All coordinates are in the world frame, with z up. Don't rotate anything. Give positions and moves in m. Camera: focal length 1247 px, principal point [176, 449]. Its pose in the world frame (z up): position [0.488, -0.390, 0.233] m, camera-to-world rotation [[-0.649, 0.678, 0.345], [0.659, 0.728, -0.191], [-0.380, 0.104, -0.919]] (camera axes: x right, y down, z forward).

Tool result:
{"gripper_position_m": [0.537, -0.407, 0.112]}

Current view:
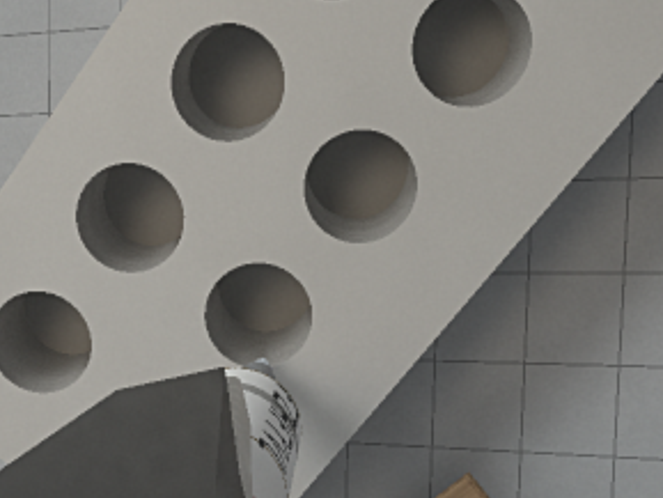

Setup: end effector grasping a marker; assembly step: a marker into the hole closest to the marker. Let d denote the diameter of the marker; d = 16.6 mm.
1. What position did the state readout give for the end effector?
[0.537, -0.407, 0.112]
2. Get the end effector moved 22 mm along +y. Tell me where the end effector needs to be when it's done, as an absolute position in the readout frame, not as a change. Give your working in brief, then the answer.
Now at [0.537, -0.407, 0.112]
Move by [0.000, 0.022, 0.000]
x: 0.537 + 0.000 = 0.537
y: -0.407 + 0.022 = -0.385
z: 0.112 + 0.000 = 0.112
Final answer: [0.537, -0.385, 0.112]
